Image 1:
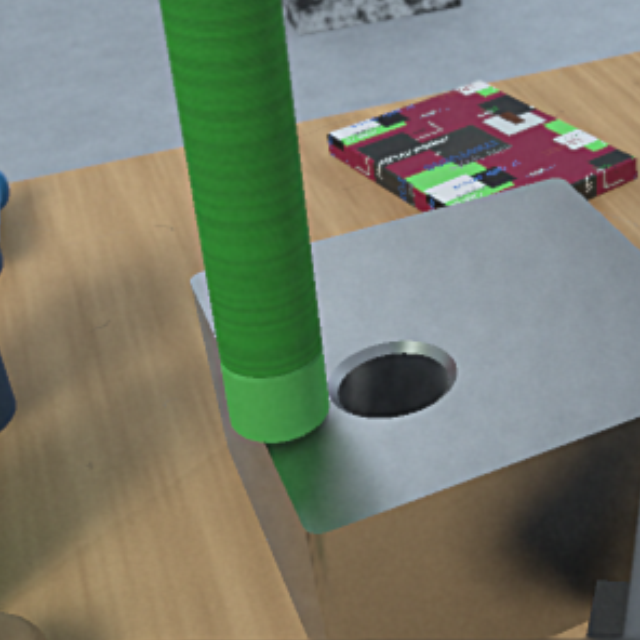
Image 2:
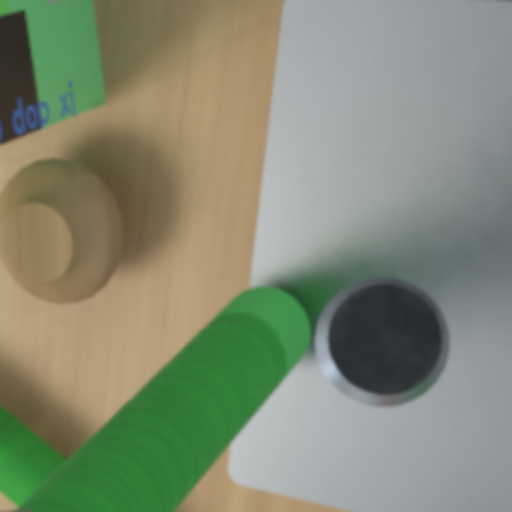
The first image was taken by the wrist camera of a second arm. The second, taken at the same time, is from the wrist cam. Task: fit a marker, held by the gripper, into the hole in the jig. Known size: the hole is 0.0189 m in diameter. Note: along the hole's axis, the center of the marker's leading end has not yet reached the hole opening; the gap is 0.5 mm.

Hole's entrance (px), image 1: (392, 378)
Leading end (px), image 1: (280, 415)
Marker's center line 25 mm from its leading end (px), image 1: (263, 290)
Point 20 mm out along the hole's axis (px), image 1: (378, 280)
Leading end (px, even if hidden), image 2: (266, 329)
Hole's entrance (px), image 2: (380, 343)
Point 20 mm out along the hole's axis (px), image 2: (344, 383)
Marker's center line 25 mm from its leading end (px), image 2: (216, 384)
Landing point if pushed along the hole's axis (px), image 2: (267, 328)
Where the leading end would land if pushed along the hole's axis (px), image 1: (281, 417)
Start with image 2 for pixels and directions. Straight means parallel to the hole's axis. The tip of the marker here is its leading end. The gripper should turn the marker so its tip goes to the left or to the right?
So the tip goes to the right.
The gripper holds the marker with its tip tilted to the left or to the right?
The tip is tilted to the left.
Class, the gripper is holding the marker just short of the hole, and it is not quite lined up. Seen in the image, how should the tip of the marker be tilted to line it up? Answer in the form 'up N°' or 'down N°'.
down 2.7°
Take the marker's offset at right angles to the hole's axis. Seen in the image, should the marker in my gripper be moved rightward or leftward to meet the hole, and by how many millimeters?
Rightward, 19.3 mm
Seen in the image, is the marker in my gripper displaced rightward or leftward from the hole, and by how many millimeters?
Leftward, 19.3 mm
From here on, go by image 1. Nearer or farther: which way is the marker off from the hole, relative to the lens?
Nearer
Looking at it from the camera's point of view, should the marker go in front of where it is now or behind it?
behind
